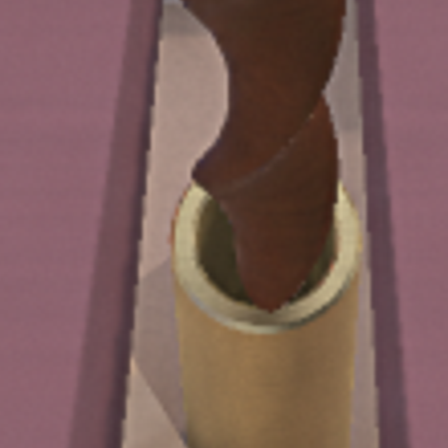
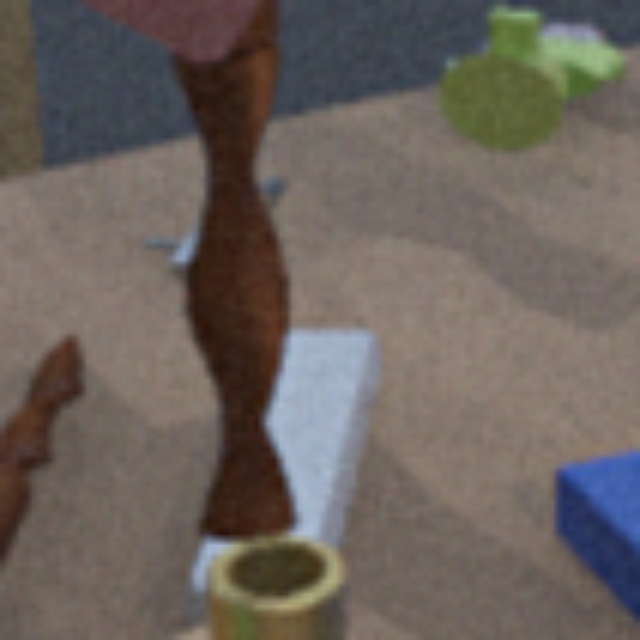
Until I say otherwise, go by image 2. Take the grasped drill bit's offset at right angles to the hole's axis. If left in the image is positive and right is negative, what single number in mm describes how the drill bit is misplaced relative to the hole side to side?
+2.5 mm
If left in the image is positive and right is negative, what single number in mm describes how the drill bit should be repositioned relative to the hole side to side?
-2.5 mm
